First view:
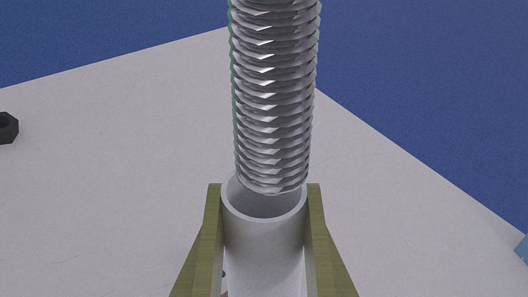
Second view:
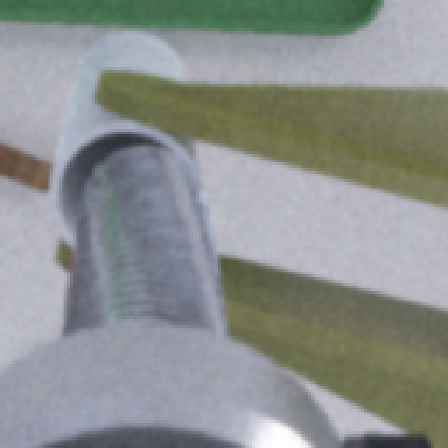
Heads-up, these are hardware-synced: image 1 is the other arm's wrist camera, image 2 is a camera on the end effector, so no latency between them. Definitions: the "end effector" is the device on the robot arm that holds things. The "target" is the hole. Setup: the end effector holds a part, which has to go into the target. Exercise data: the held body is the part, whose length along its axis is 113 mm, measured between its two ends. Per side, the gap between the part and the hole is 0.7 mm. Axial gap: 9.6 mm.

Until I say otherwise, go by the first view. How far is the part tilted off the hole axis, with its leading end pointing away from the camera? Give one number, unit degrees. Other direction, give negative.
0.0

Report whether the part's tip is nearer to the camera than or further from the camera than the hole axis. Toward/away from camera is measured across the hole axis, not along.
nearer

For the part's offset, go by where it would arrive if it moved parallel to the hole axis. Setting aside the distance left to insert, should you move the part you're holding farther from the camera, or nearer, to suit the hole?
Farther
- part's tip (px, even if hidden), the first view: (272, 171)
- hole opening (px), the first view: (264, 190)
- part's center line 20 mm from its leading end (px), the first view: (272, 111)
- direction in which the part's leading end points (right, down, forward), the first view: [0.00, 0.76, 0.65]
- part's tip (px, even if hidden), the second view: (144, 206)
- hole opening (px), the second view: (125, 197)
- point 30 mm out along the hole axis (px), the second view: (122, 258)
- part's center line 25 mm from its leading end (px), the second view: (144, 259)
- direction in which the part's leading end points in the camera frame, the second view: [0.00, -0.41, 0.91]
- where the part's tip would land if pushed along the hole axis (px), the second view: (144, 189)
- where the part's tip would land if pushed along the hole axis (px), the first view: (271, 196)
